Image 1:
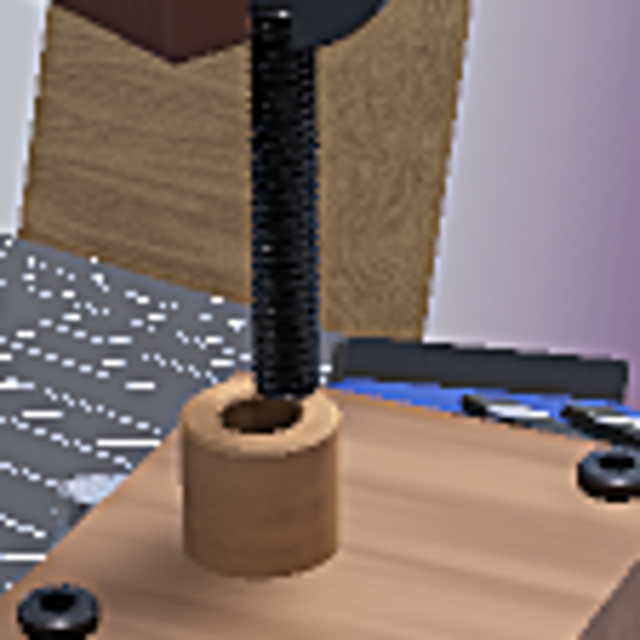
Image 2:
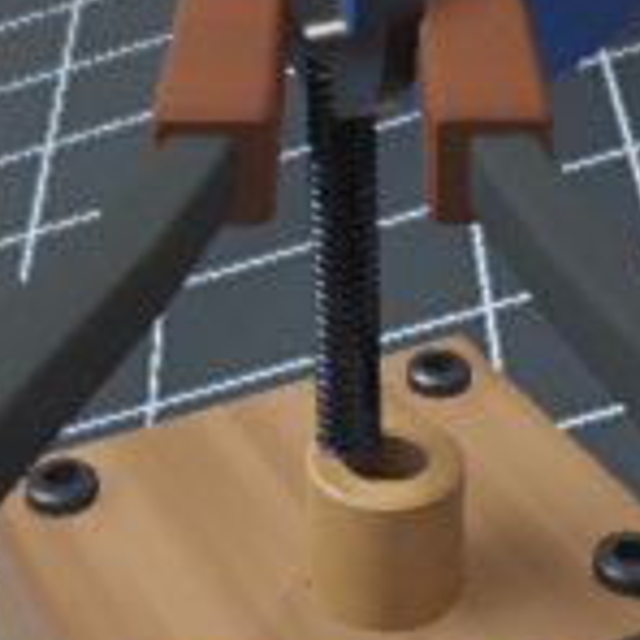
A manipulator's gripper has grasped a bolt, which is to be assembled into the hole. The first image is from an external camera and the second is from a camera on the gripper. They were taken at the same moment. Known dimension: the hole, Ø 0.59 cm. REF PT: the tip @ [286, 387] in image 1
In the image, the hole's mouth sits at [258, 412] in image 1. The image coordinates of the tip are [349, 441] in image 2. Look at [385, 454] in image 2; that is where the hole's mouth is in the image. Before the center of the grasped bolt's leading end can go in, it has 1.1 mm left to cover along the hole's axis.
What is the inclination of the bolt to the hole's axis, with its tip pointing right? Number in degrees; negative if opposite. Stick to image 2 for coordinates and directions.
0.9
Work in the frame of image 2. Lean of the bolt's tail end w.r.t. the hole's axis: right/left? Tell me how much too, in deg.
Left, 0.9 degrees
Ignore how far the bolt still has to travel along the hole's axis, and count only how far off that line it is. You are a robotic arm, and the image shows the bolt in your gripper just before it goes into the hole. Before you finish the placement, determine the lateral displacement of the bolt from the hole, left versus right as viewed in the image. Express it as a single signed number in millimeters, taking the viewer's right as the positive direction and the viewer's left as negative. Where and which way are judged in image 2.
-2.6 mm
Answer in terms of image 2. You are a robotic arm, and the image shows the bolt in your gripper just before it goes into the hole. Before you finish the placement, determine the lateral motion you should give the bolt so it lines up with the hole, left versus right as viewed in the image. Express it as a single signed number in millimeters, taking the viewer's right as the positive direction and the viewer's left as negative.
+2.6 mm
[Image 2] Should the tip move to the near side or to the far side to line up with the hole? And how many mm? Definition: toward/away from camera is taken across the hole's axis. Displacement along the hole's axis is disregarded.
Far side, 0.1 mm
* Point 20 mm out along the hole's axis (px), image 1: [252, 159]
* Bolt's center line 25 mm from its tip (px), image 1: [283, 65]
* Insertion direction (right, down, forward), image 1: [0.03, 0.89, 0.46]
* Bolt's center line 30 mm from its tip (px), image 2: [340, 58]
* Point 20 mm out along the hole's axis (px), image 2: [386, 205]
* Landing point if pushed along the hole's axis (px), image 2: [349, 455]
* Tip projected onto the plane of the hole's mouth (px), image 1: [287, 401]
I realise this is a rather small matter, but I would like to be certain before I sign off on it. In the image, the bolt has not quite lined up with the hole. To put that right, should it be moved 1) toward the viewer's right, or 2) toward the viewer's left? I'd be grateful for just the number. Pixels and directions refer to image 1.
2
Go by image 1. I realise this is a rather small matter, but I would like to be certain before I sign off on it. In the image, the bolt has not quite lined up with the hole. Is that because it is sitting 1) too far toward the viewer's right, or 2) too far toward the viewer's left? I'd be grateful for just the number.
1
